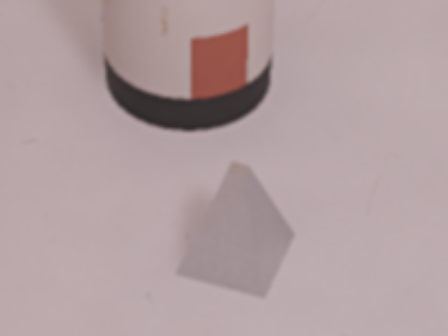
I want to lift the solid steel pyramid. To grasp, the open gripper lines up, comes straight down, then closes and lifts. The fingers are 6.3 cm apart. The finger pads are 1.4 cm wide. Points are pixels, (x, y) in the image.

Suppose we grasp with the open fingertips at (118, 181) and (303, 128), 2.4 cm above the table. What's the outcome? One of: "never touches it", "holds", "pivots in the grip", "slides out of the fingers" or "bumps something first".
never touches it
